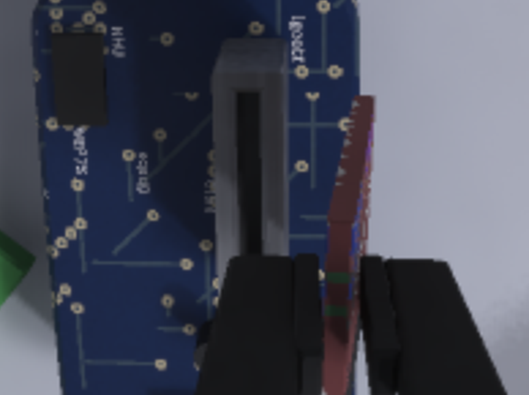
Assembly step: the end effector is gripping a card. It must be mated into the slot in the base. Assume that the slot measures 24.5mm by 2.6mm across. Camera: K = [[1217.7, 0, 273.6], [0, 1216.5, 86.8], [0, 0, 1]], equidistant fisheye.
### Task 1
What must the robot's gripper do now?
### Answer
Swing the card's rear end 5° right, pivoting on its leading end. Roll it 2° counterclockwise, as seen from its rear end. Move the card 11.4 mm left and 2.6 mm farther from the camera. Then guide it straight in.
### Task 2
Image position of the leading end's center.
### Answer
[359, 207]
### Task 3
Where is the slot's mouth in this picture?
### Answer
[249, 203]
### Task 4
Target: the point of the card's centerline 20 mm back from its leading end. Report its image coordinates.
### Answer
[344, 294]
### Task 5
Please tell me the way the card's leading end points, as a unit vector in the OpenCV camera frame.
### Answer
[0.13, -0.29, 0.95]
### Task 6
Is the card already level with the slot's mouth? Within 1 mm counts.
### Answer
no
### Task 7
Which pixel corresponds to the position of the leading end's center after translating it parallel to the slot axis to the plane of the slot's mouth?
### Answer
[357, 186]
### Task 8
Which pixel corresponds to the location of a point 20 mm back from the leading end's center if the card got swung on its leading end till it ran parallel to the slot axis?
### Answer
[363, 294]
